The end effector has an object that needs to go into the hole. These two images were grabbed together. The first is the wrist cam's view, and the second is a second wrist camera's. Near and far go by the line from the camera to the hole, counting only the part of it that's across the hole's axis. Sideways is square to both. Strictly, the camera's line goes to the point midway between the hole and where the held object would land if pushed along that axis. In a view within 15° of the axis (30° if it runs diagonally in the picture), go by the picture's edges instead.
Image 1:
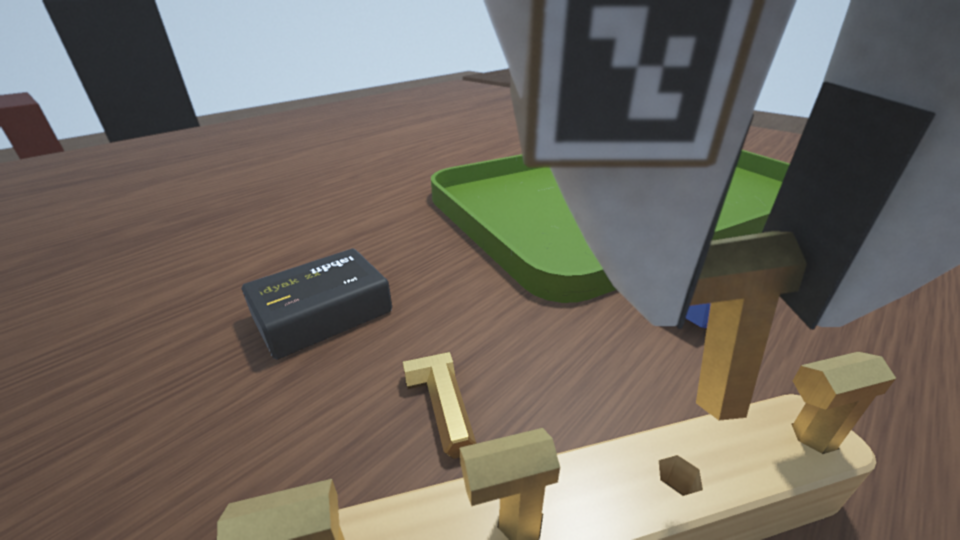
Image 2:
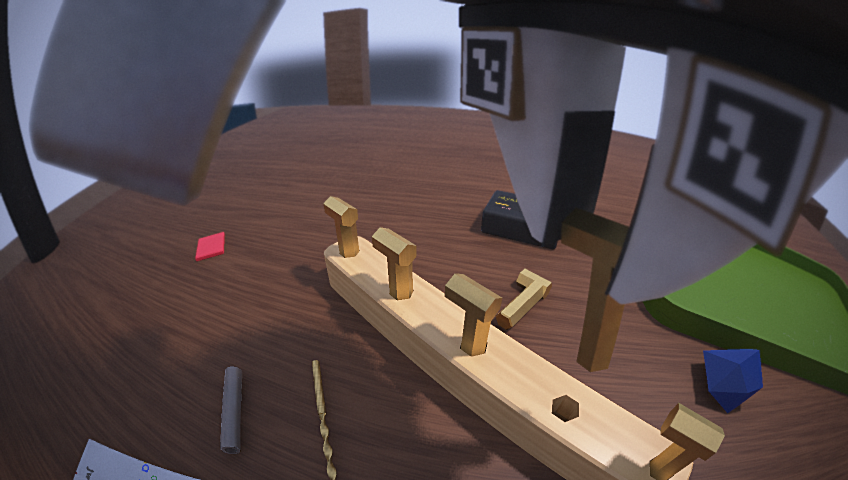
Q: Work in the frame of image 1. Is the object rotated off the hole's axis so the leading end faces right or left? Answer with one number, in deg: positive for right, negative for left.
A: 7
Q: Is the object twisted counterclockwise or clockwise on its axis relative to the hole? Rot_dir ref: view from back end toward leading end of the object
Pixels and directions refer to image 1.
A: Clockwise
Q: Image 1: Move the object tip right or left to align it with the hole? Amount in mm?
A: 1.6 mm left
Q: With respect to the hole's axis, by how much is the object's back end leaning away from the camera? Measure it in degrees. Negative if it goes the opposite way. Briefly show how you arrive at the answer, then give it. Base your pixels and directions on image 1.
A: Leading end at (721, 402)
30 mm back along its center line: (747, 277)
If it were straight, that would be at (781, 268)
The difference has a component of 15.1 px towards the camera
At about 3.17 px/mm, that's 15.1 / 3.17 = 4.8 mm
Its back end leans asin(4.8 / 30) = 9° that way, so its leading end points away from the camera
Answer: -9
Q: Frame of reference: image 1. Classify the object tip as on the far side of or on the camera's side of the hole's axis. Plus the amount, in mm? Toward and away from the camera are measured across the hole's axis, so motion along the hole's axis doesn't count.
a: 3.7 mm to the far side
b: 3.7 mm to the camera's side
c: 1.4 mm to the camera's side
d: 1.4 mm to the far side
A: c
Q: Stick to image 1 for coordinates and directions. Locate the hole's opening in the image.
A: (680, 474)
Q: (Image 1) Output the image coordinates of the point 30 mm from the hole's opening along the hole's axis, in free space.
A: (719, 383)
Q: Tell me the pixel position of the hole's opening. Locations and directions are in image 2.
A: (565, 408)
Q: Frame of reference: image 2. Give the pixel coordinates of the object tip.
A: (593, 360)
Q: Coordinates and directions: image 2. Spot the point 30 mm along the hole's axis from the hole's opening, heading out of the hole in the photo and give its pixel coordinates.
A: (601, 348)
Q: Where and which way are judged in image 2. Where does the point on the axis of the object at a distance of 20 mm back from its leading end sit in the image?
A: (607, 295)
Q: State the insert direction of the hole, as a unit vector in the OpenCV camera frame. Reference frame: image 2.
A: [0.00, 0.84, 0.55]
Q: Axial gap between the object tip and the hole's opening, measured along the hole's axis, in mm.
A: 27.1 mm
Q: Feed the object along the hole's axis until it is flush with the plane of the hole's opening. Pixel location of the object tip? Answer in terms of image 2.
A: (561, 412)
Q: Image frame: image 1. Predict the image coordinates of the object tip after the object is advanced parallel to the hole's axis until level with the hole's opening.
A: (685, 483)
